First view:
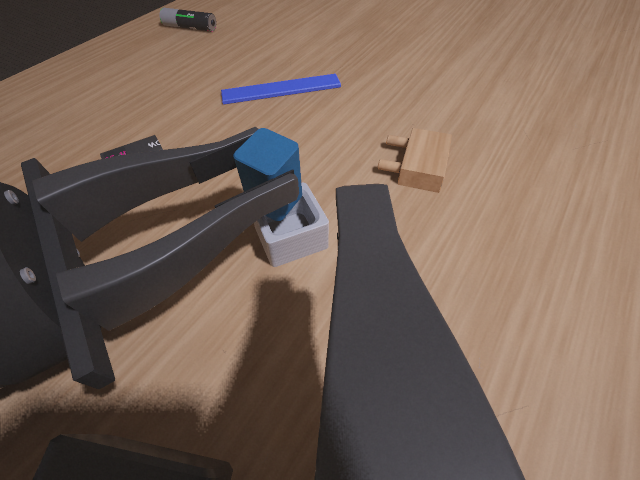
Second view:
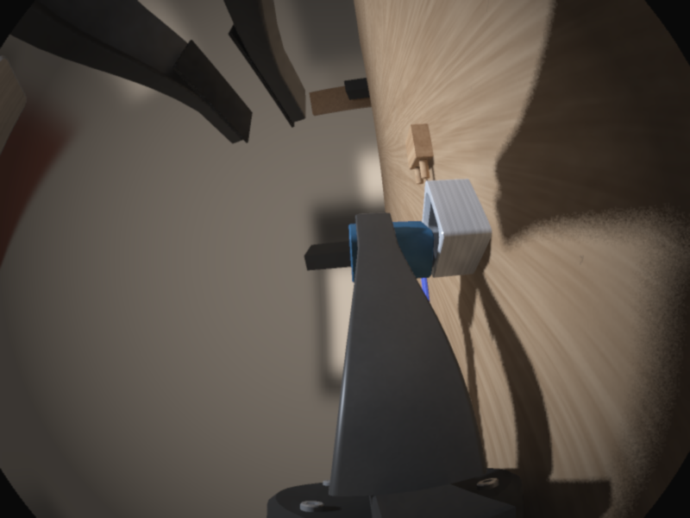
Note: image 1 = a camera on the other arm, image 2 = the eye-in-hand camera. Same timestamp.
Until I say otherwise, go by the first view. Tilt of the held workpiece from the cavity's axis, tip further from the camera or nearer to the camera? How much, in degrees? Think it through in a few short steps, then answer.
Tip at [275, 199]
30 mm back along its center line: [266, 153]
If it were straight, that would be at [266, 146]
The difference has a component of 5.9 px nearer to the camera
At about 1.57 px/mm, that's 5.9 / 1.57 = 3.8 mm
Its back end leans asin(3.8 / 30) = 7° that way, so its tip points further from the camera
So: 7° further
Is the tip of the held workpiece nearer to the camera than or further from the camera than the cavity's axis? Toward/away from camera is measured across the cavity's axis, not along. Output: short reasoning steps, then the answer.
The first view: tip at [275, 199], cavity at [287, 210]
The second view: tip at [425, 248], cavity at [430, 230]
Let g be the gap along the axis, d the offset away from the first view's camera, and s the offset to the right in the first view
s ≈ -5.0 mm
In the first view it looks 5.9 mm out along the axis: 0.68 g + 0.73 d + 0.02 s = 5.9
In the second view it looks 2.4 mm out along the axis: 0.98 g + 0.18 d + 0.08 s = 2.4
Solving: g = 1.6 mm, d = 6.7 mm
So: Further
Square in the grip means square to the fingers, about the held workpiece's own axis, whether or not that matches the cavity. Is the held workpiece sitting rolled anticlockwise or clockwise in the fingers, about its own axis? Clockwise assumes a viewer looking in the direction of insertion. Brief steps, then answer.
Across its tip, its midline runs from [258, 190] to [291, 207]
Square in the fingers, that would run from [265, 185] to [284, 213]
So it's rolled about 26° anticlockwise
So: Anticlockwise
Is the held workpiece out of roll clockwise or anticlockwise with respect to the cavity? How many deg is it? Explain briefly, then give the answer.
Across its tip, its midline runs from [258, 190] to [291, 207]
Matched to the cavity, that would run from [268, 184] to [282, 214]
So it's rolled about 34° anticlockwise
So: 34° anticlockwise
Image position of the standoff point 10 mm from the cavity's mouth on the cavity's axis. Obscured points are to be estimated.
[285, 194]
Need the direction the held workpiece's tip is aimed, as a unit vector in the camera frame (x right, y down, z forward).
[0.03, 0.52, 0.85]
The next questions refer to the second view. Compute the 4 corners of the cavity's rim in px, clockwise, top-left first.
[426, 193], [438, 234], [432, 266], [423, 227]
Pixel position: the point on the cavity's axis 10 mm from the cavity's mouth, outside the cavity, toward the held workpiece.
[406, 232]
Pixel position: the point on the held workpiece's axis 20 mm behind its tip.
[379, 250]
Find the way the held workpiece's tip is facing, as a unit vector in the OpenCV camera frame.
[1.00, -0.06, -0.05]
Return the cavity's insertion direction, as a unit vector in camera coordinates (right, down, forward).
[0.98, -0.09, -0.17]
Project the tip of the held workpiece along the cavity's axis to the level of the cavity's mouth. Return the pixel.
[429, 247]
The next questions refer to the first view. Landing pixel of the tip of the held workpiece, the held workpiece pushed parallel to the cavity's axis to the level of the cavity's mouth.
[275, 201]
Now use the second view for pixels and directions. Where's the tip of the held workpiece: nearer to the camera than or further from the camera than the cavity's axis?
Further
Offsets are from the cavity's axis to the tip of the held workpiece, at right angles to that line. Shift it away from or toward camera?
Toward
